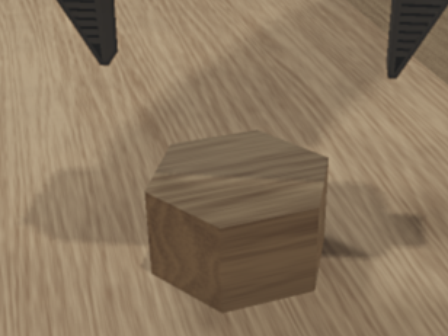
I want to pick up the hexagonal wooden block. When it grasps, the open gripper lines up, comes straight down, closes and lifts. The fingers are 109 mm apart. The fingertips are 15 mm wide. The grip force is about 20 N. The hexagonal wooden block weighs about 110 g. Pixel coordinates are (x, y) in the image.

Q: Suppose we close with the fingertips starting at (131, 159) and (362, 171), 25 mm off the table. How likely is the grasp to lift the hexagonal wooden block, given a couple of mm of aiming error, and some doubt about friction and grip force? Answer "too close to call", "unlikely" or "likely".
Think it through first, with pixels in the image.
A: Way in: clear.
The fingers overlap it by 16 mm from their tips.
They meet a corner or a slope.
That's too steep for friction to hold.
Answer: unlikely
